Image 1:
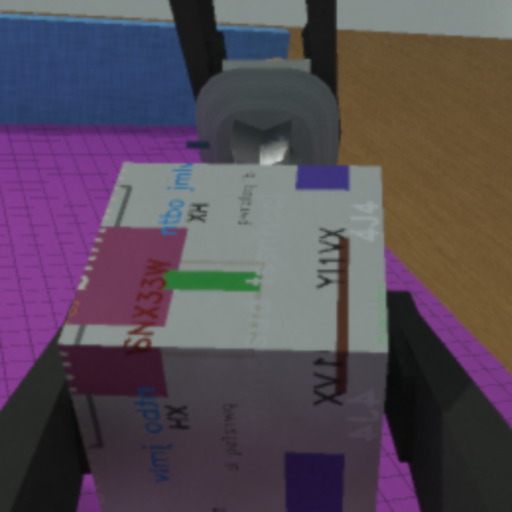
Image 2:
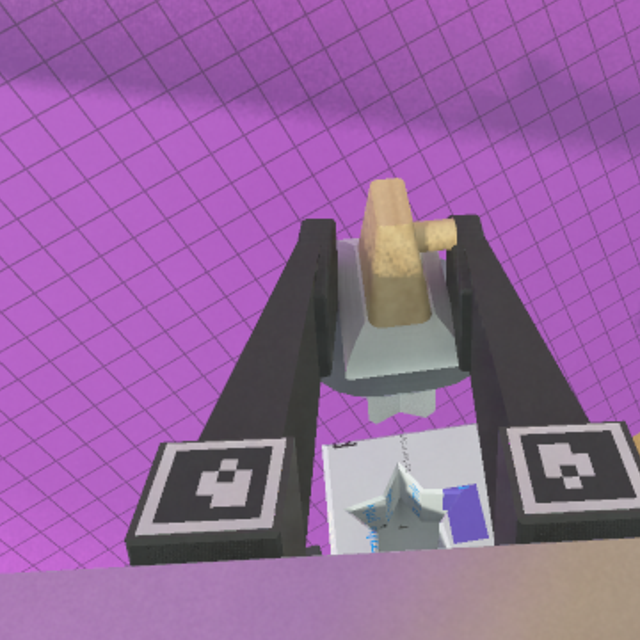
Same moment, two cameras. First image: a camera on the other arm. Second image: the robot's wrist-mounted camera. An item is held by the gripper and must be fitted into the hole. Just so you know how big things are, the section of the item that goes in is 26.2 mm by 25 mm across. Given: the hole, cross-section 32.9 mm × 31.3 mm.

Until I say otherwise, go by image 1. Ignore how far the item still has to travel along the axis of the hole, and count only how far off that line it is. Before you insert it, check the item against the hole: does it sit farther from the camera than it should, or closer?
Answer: Farther
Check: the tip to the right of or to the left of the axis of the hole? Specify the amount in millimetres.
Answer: left, 0.4 mm
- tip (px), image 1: [260, 187]
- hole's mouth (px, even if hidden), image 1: [246, 292]
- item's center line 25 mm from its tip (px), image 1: [267, 140]
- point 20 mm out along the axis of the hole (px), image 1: [254, 239]
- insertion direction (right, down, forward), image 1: [-0.06, 0.66, -0.75]
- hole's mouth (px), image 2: [407, 517]
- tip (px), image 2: [396, 393]
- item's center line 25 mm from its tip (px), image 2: [394, 327]
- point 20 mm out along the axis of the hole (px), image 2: [406, 480]
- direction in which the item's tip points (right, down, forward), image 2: [-0.02, 0.76, 0.65]
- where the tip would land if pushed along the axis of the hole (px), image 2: [399, 500]
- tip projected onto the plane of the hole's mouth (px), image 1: [242, 311]
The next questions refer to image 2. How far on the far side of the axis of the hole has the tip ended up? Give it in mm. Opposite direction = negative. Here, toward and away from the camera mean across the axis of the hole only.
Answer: 5.6
